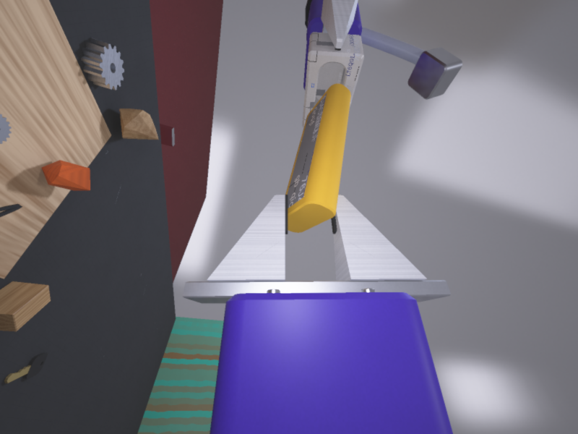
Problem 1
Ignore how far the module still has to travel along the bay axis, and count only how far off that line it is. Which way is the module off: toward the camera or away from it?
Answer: Toward the camera, 6.4 mm.
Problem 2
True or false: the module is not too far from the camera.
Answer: True
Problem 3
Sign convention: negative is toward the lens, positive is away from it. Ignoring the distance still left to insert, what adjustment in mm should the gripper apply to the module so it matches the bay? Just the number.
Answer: 6.4
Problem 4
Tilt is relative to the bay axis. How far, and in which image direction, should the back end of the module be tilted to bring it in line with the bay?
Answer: 7.0° to the right
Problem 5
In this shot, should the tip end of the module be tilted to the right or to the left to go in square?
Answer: It should be tilted to the left.
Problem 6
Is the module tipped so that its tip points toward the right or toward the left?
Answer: Its tip points toward the right.
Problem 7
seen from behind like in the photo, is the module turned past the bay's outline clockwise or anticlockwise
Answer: clockwise
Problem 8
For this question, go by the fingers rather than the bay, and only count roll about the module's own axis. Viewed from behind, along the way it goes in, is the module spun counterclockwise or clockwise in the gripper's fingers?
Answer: clockwise
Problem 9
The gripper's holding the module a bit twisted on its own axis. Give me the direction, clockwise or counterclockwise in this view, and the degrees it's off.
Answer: Clockwise, 28.5°
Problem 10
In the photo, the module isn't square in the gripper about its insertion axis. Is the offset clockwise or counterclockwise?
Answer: Clockwise
